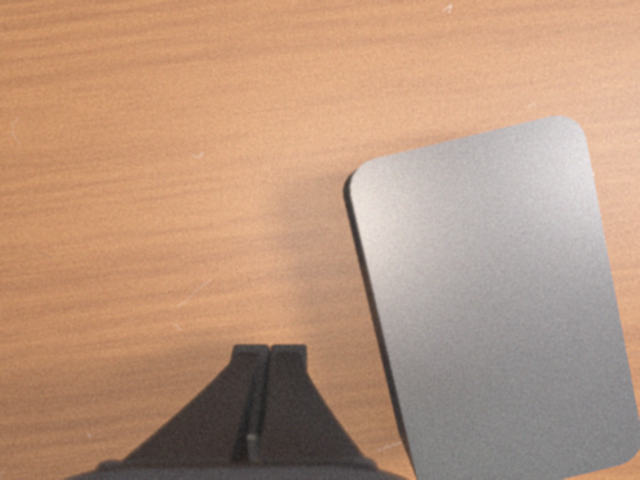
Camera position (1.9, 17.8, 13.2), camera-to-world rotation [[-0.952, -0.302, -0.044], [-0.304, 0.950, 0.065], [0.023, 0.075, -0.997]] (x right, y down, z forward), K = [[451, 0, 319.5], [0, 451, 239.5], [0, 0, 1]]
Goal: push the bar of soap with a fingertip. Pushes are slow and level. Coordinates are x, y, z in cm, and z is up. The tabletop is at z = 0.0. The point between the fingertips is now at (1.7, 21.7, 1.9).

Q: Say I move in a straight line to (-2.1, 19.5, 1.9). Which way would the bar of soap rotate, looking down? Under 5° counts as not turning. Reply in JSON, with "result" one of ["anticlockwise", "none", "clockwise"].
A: {"result": "none"}

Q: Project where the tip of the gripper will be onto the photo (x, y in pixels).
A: (439, 316)

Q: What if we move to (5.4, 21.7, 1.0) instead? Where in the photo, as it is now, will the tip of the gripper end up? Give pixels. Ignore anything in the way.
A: (144, 305)
